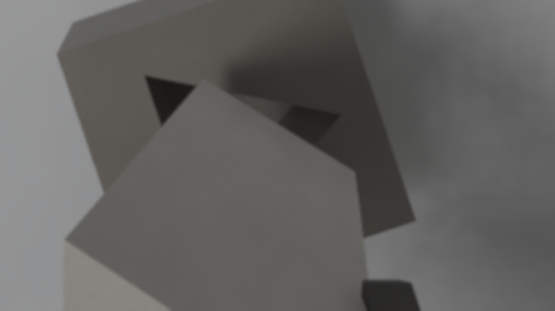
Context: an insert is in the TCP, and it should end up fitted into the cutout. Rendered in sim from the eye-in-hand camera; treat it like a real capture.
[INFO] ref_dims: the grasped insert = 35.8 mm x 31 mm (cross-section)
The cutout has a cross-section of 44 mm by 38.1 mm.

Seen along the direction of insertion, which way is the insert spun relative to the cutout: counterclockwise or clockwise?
It's spun clockwise.
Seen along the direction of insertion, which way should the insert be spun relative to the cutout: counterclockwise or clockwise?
It should be spun counterclockwise.
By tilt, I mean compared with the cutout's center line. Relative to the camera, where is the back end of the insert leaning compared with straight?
Toward the camera
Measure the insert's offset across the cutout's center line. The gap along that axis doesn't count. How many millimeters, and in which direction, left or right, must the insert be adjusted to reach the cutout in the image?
3.8 mm, left
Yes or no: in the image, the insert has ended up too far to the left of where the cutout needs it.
No
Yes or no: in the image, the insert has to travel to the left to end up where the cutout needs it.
Yes
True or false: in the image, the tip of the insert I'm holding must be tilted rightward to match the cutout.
False
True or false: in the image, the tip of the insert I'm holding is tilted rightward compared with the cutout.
True
